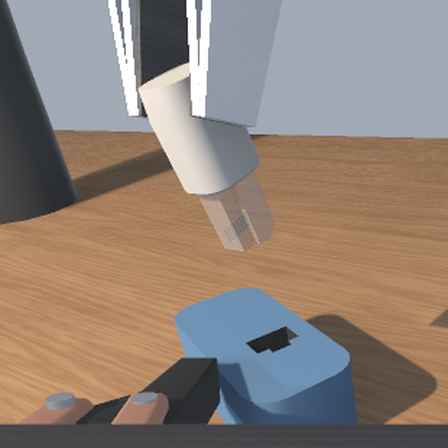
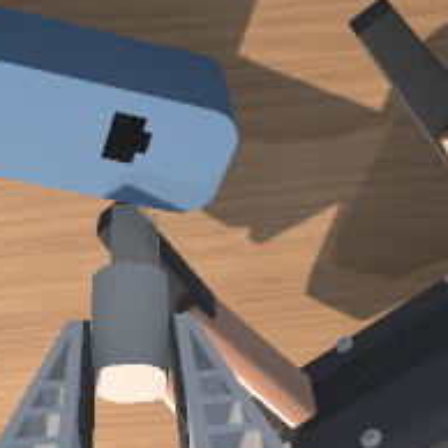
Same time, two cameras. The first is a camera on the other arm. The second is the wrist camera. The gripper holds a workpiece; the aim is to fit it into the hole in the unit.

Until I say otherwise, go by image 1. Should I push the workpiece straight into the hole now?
Not yet. Tilt the workpiece's back end 12° to the right and 6° away from the viewer, pivoting on its tip. Roll it 20° clockwise, as seen from its back end. Then slide it straight in.
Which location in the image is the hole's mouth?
[272, 339]
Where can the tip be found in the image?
[251, 237]
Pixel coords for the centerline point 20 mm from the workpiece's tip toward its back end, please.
[213, 155]
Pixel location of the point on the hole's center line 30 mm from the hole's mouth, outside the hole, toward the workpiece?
[249, 230]
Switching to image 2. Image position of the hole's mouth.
[123, 138]
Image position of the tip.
[130, 222]
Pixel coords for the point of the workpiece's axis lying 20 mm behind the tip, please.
[130, 307]
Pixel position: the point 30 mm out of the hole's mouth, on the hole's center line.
[129, 226]
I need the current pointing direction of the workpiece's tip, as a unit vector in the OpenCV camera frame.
[0.01, -0.87, 0.50]
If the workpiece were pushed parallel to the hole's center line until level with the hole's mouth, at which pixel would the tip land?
[124, 138]
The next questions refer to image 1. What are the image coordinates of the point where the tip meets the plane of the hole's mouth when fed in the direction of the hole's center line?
[272, 339]
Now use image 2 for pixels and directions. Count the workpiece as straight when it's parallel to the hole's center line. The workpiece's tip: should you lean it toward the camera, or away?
away
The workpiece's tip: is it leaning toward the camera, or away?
toward
